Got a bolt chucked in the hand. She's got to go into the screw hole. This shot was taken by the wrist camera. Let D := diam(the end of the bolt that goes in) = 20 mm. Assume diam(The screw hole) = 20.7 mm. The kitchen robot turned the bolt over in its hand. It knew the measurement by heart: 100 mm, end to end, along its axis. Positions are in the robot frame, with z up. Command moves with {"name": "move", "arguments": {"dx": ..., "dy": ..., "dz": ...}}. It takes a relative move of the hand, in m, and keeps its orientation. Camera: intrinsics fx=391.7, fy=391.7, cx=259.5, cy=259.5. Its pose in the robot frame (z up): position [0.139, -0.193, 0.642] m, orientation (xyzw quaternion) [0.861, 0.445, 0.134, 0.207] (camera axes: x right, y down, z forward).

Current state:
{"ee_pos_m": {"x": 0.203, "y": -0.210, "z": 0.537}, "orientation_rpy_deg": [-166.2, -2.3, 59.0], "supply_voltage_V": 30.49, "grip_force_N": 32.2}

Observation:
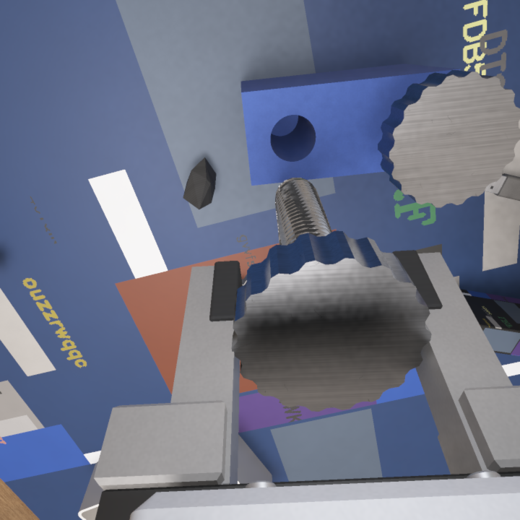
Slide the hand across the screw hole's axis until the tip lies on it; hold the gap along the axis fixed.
{"name": "move", "arguments": {"dx": -0.021, "dy": 0.013, "dz": 0.000}}
